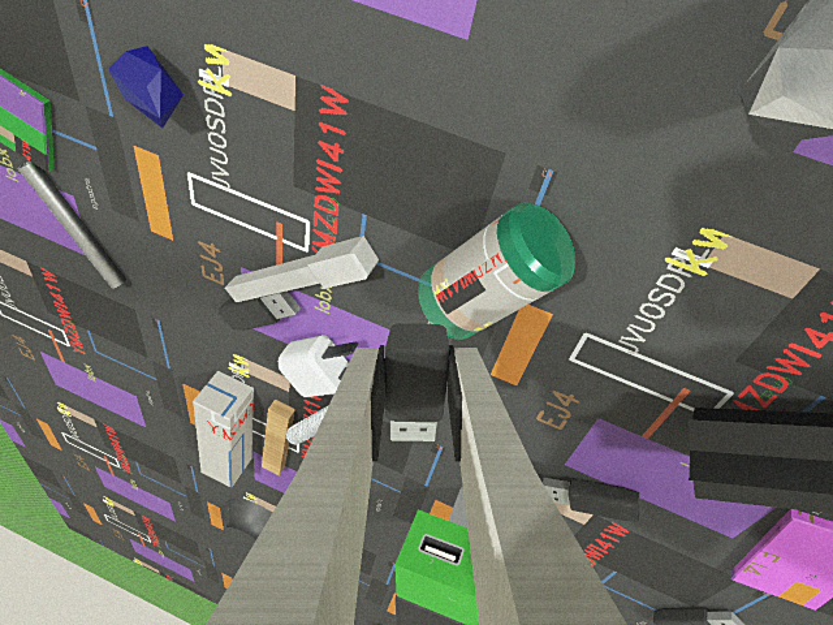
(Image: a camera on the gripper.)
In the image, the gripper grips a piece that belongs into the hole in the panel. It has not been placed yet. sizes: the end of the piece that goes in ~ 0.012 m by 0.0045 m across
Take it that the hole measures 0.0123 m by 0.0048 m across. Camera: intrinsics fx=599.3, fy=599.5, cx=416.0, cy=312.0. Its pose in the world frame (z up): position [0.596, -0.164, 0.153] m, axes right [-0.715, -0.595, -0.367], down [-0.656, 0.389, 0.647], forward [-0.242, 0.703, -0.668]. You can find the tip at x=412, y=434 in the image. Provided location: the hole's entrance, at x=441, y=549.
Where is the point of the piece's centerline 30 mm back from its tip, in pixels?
x=416, y=364
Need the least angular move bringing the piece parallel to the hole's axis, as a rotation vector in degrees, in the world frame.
[1, 1, 3]
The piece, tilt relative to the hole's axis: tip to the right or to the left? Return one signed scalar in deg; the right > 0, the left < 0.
-2
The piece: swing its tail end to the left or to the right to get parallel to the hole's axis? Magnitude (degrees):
Left, 2°
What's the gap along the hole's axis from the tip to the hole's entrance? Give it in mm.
43.7 mm
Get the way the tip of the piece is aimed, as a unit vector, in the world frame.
[-0.60, 0.80, -0.02]
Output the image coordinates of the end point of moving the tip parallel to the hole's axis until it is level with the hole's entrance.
x=413, y=512
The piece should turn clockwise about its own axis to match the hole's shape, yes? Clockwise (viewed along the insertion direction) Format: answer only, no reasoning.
Yes
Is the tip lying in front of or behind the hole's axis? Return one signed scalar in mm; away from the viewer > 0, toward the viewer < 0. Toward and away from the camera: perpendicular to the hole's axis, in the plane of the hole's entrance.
11.9
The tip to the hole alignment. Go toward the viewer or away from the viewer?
Toward
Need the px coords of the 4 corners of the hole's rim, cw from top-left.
x=425, y=535, x=462, y=549, x=457, y=564, x=419, y=549
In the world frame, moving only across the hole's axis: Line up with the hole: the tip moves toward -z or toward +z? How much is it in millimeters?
+z, 8.2 mm
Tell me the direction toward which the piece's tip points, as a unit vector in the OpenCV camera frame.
[-0.04, 0.69, 0.72]
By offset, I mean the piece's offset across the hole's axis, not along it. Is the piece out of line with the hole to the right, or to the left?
left
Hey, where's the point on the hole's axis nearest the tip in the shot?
x=446, y=474
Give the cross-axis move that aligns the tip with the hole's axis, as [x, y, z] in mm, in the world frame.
[-9.6, -8.0, 8.2]
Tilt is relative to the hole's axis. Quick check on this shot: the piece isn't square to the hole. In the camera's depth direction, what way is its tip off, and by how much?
Away from the camera, 2°
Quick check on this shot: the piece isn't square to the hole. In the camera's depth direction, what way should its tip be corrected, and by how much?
Toward the camera, 2°
